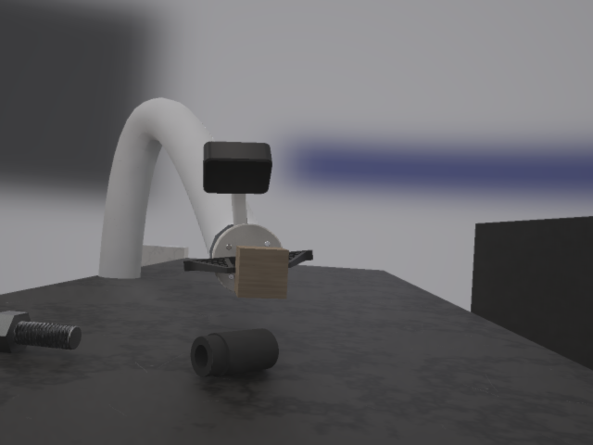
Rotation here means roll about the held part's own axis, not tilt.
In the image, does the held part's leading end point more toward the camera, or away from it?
Toward
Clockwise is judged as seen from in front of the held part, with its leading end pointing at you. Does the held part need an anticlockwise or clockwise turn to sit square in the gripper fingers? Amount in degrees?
7.2° anticlockwise
